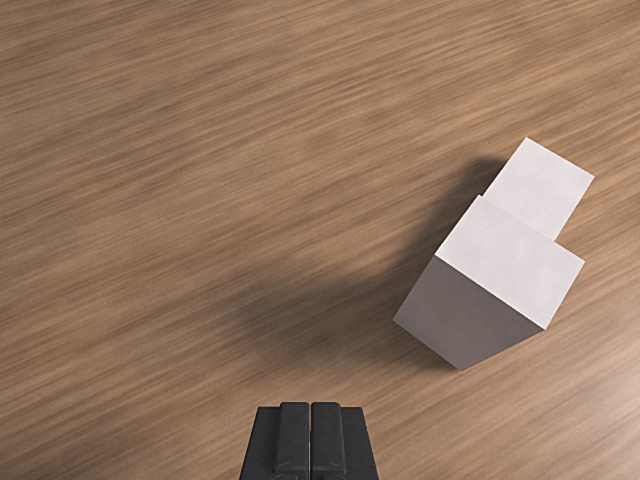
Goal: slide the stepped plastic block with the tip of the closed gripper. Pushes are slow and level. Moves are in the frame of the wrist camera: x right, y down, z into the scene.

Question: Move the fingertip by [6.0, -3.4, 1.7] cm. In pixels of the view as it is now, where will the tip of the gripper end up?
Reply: [531, 290]

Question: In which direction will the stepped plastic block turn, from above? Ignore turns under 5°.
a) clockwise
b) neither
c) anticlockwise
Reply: c
